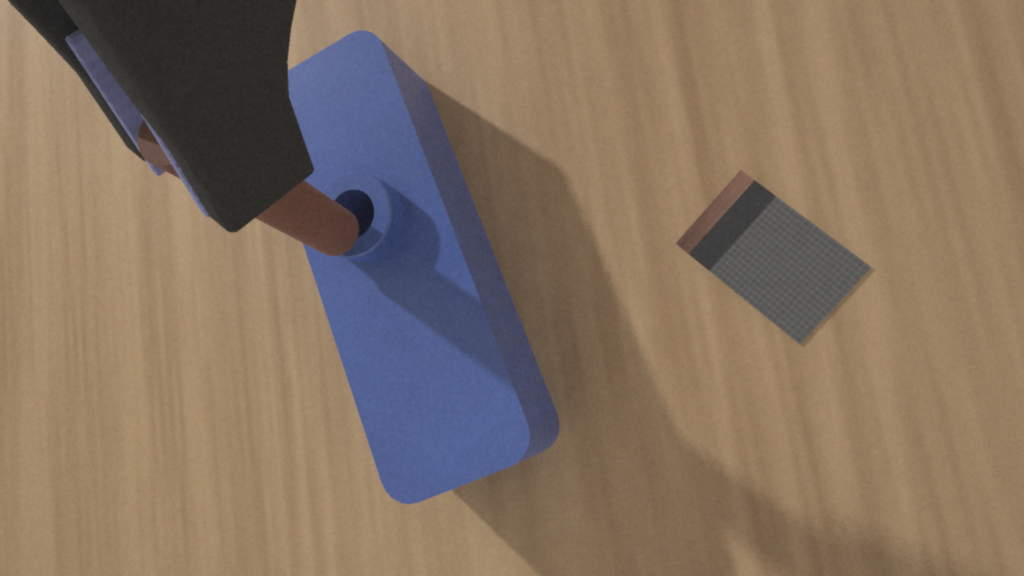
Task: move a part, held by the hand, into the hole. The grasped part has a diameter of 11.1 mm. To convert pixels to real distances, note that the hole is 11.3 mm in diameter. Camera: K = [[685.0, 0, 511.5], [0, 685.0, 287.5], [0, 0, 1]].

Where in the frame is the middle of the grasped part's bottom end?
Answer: (336, 232)
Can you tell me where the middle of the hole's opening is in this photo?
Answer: (351, 214)
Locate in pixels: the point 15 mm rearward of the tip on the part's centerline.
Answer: (299, 210)
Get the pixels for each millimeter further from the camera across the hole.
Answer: 3.9
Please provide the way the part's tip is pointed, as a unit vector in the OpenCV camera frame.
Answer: [0.25, 0.22, 0.94]
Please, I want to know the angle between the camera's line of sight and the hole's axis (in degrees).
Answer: 33 degrees
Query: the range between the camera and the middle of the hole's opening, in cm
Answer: 15.7 cm
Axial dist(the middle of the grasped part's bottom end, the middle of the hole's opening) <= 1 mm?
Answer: yes
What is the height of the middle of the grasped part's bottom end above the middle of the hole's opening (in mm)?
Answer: 0.8 mm
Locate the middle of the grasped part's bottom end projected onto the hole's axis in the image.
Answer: (349, 213)
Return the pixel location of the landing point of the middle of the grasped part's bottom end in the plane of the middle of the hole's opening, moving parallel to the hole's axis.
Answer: (338, 232)
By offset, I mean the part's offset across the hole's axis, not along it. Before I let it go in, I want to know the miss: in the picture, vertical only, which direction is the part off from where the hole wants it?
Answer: Down
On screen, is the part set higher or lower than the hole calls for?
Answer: lower
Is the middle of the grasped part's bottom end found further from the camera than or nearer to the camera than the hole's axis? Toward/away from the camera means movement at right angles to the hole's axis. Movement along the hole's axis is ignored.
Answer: further
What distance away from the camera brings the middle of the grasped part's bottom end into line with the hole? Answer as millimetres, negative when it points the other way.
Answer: -1.6
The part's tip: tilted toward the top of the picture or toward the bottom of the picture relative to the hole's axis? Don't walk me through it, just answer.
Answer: down
